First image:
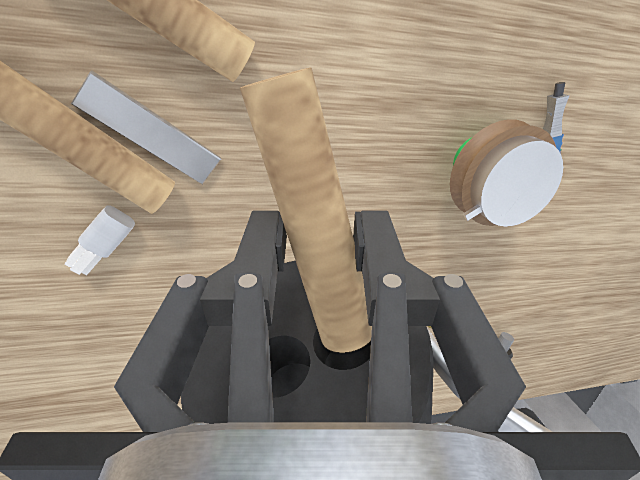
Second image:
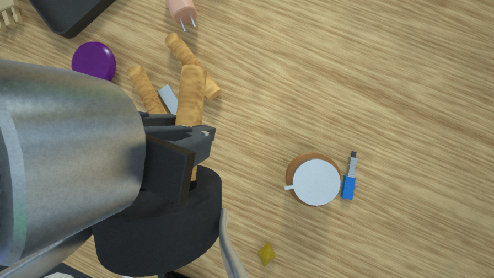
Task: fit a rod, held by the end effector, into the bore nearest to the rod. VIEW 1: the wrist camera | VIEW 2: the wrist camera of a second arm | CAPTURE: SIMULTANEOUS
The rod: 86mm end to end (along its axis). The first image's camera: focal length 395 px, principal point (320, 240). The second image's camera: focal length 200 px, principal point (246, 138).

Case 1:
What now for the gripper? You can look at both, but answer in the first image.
Tilt the rod's rear end 20 degrees nearer to the camera, pivoting on its tip. Move the rod 2 mm to the left. Then slide it straight in.
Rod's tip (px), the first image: (348, 332)
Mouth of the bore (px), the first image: (344, 339)
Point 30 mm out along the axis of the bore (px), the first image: (331, 290)
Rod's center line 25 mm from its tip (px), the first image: (331, 273)
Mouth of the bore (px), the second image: (181, 185)
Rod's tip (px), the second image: (182, 179)
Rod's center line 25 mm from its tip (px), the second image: (186, 146)
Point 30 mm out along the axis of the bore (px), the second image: (179, 148)
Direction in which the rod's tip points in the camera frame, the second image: [-0.08, 0.99, -0.11]
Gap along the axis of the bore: 6 mm
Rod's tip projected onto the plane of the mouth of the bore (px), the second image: (182, 186)
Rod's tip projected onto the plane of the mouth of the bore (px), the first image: (350, 341)
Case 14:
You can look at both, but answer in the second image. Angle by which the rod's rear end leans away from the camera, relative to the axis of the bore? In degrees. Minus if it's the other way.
18
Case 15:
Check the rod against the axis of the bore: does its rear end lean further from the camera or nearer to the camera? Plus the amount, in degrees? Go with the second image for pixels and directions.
18 degrees further
